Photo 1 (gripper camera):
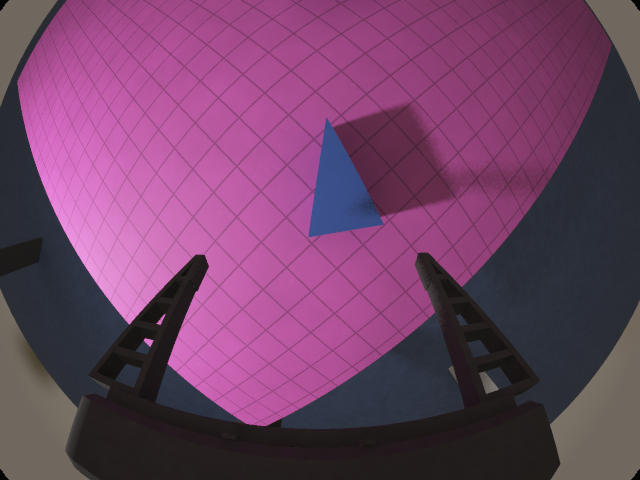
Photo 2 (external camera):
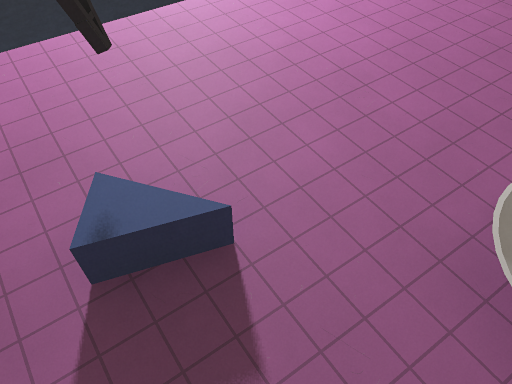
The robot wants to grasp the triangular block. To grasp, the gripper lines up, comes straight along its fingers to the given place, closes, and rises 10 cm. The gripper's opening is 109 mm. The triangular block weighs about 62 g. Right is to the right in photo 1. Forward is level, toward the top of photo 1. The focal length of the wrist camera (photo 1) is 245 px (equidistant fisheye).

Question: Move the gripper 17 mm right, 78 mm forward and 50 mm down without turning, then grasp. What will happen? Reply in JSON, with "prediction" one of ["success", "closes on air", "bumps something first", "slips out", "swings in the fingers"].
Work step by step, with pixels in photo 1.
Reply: Open fingertips: [259, 131] and [414, 132]
Their height above the table: 28 mm
Way in: clear.
The fingers overlap it by 10 mm from their tips.
Width at the pads: 9 mm
Once gripped, the pads press on it about 20° from head-on.
Weight: about 62 g
Center of mass: [338, 192]
The pads can hold that.
Answer: {"prediction": "success"}

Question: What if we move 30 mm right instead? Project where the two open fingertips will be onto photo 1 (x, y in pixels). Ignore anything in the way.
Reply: [261, 261] and [464, 257]

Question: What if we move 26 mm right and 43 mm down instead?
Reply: [270, 243] and [427, 242]

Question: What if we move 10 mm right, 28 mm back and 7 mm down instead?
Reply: [233, 304] and [421, 301]

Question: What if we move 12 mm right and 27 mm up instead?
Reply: [205, 278] and [462, 274]

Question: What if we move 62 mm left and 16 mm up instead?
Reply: [109, 263] and [289, 269]

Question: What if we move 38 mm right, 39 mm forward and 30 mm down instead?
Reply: [283, 184] and [454, 187]

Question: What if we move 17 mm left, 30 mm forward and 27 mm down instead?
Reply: [199, 201] and [376, 196]

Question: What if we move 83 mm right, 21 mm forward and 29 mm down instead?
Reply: [359, 214] and [502, 217]
